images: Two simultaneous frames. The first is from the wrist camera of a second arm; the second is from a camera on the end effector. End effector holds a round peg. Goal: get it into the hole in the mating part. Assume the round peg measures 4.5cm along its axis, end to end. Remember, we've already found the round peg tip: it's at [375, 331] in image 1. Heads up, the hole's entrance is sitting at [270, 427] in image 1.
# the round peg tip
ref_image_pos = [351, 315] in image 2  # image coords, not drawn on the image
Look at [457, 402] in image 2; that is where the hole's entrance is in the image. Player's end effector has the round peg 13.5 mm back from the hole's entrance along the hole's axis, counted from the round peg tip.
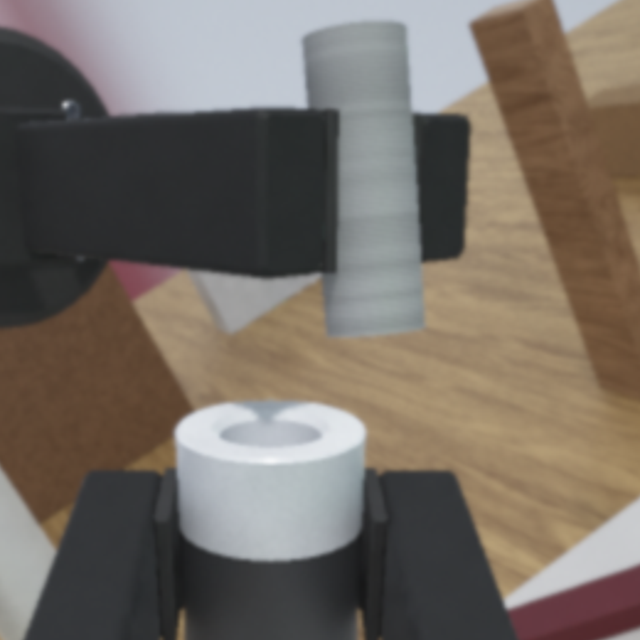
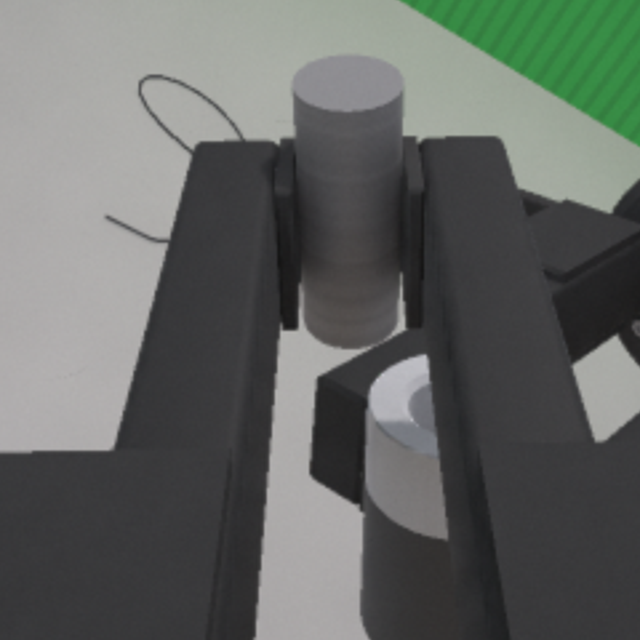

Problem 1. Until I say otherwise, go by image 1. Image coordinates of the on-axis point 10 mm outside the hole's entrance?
[270, 366]

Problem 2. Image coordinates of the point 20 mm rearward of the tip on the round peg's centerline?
[366, 203]

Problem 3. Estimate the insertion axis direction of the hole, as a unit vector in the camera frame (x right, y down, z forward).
[0.00, 0.93, 0.38]

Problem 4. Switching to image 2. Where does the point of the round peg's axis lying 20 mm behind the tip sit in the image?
[349, 220]

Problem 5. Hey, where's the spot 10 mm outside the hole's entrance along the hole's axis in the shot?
[461, 352]

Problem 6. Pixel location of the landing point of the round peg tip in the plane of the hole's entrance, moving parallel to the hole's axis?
[349, 383]

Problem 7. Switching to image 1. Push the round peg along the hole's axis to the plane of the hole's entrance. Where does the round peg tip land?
[372, 411]

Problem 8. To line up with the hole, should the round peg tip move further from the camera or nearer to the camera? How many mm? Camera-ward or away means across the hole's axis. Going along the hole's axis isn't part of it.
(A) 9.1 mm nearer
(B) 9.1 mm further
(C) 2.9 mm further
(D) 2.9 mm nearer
A

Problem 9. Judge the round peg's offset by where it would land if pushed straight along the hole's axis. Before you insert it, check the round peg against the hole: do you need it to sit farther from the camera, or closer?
Closer

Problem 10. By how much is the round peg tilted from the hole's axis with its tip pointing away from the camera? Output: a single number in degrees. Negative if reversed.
-9

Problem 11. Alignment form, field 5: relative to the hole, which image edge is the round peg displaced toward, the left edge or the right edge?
Right edge

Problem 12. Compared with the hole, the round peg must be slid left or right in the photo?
Left

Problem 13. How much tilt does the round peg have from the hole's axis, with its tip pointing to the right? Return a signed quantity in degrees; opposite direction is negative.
6

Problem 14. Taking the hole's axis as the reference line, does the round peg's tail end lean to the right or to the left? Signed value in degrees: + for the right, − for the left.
-6

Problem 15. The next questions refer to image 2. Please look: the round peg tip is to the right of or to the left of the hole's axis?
Left

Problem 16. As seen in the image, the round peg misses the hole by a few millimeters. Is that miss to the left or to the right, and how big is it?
To the left, 18.4 mm
